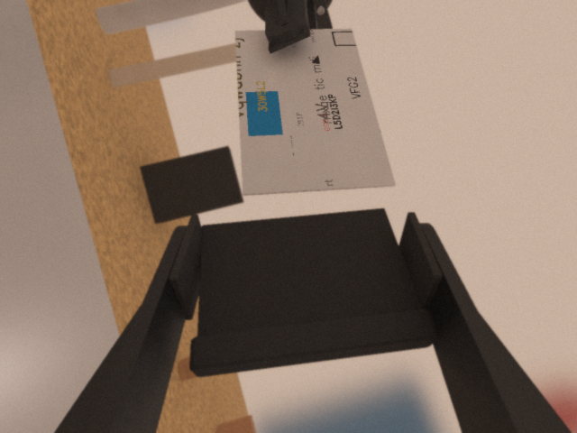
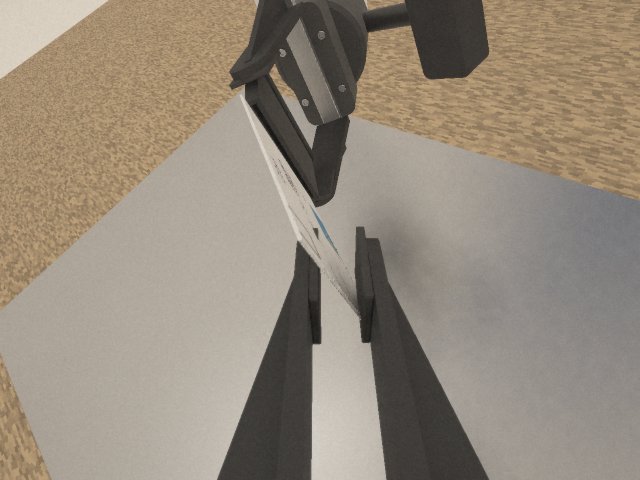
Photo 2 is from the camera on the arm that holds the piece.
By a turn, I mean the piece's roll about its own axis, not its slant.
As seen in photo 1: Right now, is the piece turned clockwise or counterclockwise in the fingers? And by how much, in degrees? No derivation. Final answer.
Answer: Clockwise, 25°
